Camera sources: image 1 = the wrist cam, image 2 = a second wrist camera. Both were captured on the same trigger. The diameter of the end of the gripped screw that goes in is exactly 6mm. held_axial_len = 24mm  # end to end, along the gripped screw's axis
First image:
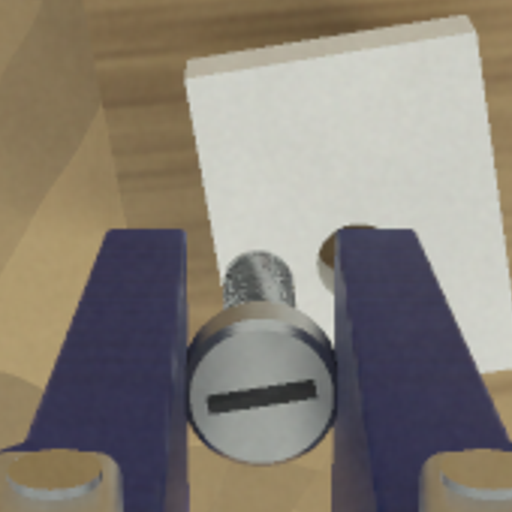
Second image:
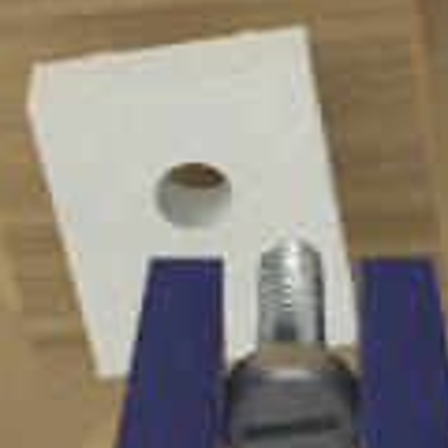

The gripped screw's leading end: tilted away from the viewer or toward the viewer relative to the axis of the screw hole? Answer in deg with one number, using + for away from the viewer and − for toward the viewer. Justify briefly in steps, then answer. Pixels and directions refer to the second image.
If it were straight, the gripped screw would be seen about 34° from end-on
It's seen about 34° from end-on
Its rear end leans 34 - 34 = 0°
Answer: 0
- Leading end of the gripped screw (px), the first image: [258, 282]
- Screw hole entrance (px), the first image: [358, 263]
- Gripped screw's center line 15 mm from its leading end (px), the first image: [260, 349]
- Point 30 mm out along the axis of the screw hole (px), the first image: [383, 400]
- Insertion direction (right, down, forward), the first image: [0.00, -0.27, 0.96]
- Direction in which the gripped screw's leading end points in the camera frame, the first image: [0.00, -0.27, 0.96]
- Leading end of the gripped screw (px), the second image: [291, 265]
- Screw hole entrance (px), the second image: [194, 196]
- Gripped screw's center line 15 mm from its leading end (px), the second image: [291, 364]
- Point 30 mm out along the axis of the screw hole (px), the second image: [181, 391]
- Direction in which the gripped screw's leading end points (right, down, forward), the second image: [0.00, -0.56, 0.83]
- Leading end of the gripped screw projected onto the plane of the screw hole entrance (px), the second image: [291, 210]
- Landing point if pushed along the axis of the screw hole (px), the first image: [257, 246]
